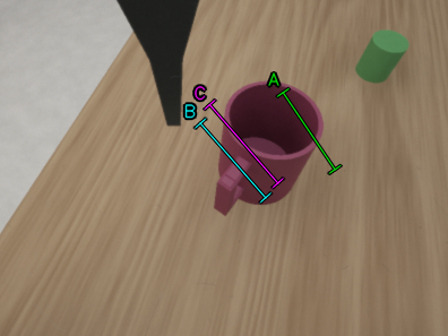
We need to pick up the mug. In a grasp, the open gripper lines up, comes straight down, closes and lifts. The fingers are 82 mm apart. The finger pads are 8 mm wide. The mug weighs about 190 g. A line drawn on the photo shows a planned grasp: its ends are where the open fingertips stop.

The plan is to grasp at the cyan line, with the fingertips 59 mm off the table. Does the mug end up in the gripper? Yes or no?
Yes
